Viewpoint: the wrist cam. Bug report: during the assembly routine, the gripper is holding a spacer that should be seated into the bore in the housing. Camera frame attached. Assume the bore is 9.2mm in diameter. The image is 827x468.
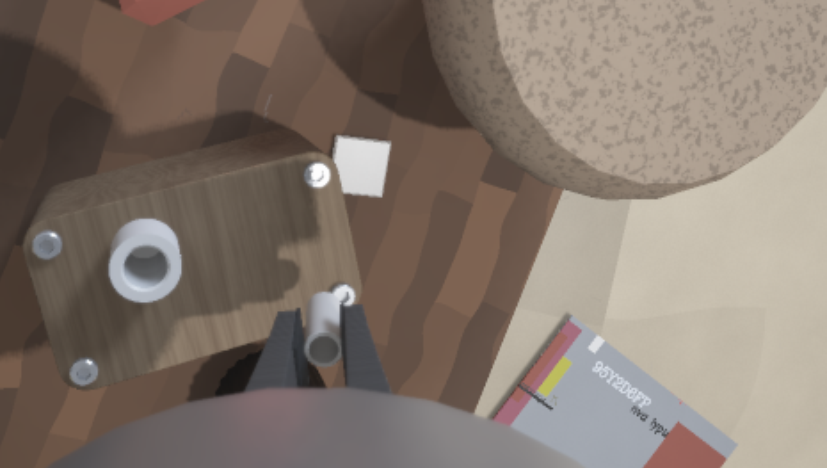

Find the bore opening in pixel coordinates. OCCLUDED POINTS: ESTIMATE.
[145, 268]
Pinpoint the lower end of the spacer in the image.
[324, 308]
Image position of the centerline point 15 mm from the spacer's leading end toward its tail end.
[323, 342]
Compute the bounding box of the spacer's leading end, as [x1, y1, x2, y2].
[306, 292, 342, 325]
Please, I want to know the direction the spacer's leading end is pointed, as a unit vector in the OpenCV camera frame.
[0.03, -0.21, 0.98]
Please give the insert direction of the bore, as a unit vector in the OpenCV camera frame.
[-0.22, -0.16, 0.96]
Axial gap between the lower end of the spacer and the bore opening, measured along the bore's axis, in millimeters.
5 mm
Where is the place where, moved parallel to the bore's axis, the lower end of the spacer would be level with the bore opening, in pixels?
[319, 300]
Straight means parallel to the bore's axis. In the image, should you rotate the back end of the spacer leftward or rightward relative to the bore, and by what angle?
Rightward, 14°
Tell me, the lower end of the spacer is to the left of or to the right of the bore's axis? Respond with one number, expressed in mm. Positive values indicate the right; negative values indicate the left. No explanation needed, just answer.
+33
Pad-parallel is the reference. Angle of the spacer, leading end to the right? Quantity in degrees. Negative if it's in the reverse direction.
0
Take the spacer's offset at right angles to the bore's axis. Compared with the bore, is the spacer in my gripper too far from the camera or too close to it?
It's too far from the camera.
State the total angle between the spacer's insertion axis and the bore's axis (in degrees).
15°
